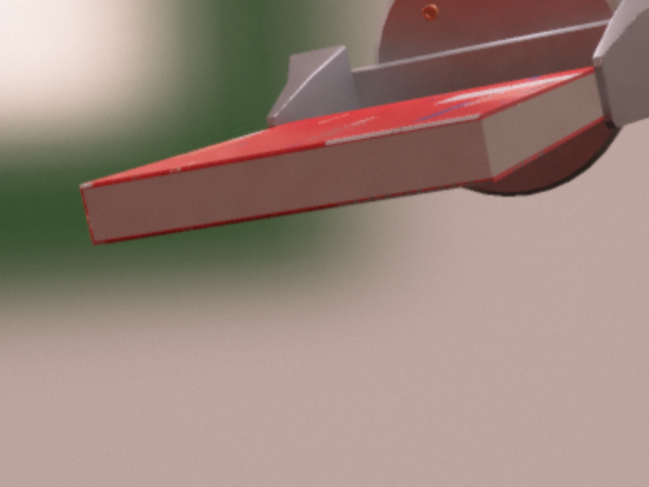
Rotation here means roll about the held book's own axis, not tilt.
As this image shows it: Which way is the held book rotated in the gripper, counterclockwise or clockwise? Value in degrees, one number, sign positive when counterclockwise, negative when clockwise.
0
